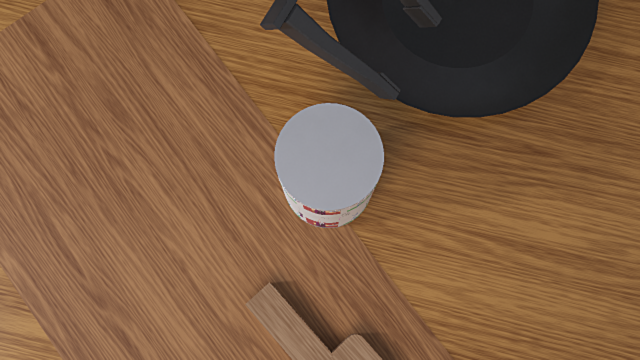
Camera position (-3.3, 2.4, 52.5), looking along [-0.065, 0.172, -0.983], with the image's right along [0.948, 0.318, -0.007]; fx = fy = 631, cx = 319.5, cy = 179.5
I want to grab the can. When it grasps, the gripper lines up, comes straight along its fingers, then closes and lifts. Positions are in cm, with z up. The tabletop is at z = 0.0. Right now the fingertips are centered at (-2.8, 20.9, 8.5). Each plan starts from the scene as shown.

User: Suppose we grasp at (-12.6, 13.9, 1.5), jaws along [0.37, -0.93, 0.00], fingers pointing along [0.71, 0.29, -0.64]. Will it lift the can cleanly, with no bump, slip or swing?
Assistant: No

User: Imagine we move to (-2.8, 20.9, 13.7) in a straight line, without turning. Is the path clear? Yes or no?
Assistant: Yes
